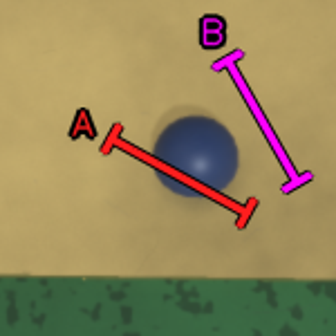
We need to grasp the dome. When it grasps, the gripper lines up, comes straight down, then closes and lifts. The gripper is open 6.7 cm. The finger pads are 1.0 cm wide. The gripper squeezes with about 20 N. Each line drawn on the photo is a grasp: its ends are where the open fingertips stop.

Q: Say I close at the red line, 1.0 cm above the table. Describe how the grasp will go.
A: It slips out as the fingers close.
